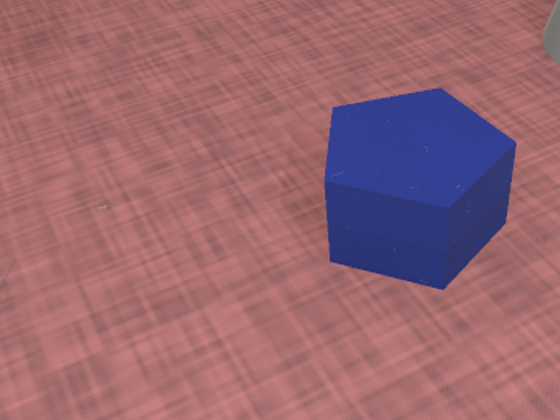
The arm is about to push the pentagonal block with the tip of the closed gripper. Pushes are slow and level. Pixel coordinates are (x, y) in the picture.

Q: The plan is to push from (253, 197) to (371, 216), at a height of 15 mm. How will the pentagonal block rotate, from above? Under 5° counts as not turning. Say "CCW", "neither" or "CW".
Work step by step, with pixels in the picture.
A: In the picture, it goes mostly right.
The center of mass is at (411, 184).
The push's line passes below the center of mass.
Pushing right, below the center of mass, turns it counterclockwise.
Answer: CCW
